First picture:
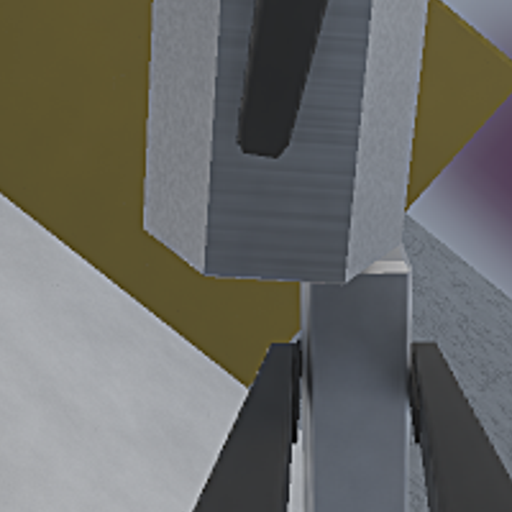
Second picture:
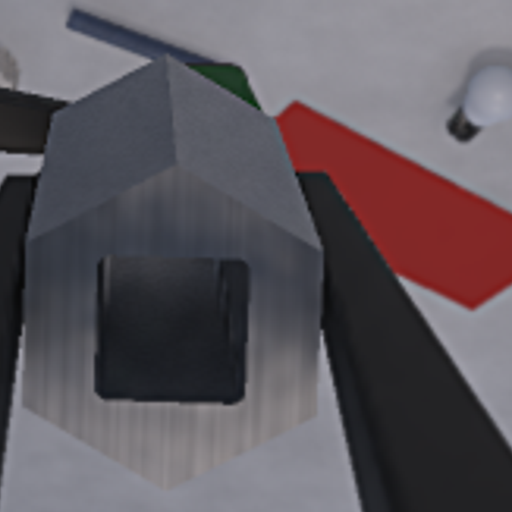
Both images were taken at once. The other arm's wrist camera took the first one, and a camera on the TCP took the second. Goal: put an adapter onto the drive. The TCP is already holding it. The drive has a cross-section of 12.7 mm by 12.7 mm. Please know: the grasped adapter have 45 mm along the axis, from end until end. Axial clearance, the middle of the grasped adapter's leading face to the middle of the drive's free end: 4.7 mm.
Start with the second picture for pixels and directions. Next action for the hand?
Tilt the adapter's back end 5 degrees up in the image, pivoting on its leading end. Shift the adapter 9 mm right and 10 mm down in the image. Then guide it straight on.
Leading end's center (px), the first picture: (272, 238)
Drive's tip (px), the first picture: (354, 245)
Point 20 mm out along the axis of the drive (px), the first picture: (354, 87)
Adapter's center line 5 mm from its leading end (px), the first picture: (275, 196)
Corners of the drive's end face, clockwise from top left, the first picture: (307, 231), (391, 228), (404, 260), (314, 264)
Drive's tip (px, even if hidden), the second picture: (233, 256)
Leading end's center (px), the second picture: (162, 178)
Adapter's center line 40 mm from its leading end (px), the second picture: (170, 308)
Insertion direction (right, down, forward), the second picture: [0.03, -0.04, 1.00]
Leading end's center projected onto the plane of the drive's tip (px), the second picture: (161, 170)
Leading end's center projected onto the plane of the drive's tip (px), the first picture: (273, 276)

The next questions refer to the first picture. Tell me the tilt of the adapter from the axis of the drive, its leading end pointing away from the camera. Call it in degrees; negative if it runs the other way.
-1

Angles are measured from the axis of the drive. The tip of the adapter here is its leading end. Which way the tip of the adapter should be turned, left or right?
It should be turned to the right.
